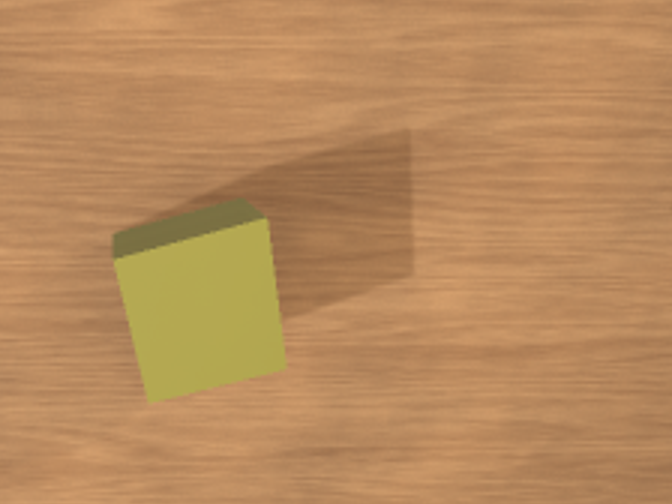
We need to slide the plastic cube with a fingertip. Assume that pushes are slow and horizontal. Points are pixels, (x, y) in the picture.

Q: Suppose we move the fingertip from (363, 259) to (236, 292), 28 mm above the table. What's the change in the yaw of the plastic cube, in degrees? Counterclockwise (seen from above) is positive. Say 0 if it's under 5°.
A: 0
